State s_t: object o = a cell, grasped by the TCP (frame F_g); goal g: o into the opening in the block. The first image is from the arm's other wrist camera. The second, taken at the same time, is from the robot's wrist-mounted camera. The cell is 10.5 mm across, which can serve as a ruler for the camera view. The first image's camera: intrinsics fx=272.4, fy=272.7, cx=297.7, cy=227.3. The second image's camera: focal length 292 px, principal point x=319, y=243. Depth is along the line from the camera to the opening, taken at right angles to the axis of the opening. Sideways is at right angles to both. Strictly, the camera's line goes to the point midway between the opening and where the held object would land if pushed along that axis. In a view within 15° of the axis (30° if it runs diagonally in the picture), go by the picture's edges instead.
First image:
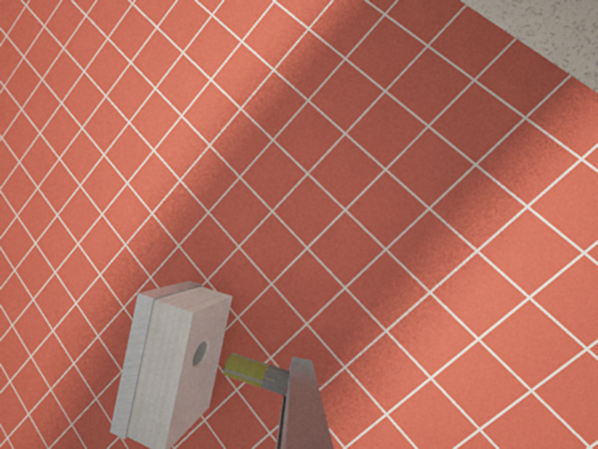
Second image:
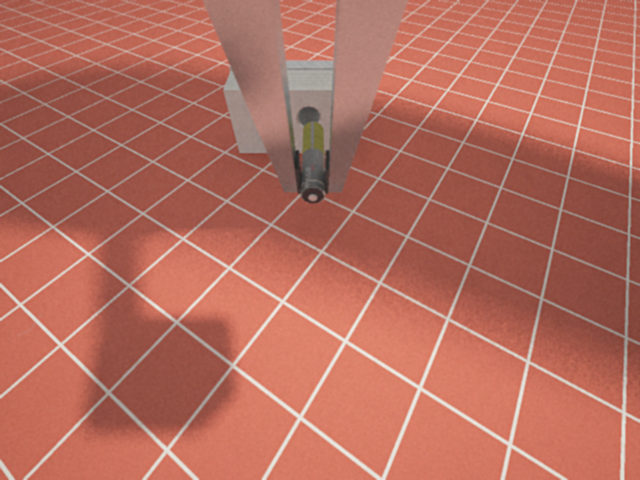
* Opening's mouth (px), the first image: x=201, y=353
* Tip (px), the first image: x=228, y=363
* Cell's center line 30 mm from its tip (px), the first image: x=285, y=382
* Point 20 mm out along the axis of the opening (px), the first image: x=234, y=366
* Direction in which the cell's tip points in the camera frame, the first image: [-0.96, -0.20, 0.20]
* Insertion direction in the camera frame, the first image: [-0.94, -0.21, 0.25]
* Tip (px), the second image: x=313, y=130
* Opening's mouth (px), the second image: x=308, y=118
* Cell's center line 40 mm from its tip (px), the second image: x=312, y=189
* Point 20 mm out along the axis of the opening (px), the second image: x=308, y=139
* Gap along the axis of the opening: 17.9 mm
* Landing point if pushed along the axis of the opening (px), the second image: x=313, y=111
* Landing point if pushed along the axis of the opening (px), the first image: x=197, y=351
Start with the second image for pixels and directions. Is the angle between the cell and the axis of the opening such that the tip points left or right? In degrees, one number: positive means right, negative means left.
-1
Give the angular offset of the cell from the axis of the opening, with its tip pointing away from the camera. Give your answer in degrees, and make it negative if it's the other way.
-3
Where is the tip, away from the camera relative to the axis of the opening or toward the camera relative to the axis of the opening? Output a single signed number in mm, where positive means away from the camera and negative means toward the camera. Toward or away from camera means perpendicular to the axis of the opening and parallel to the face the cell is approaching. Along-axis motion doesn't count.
-4.2
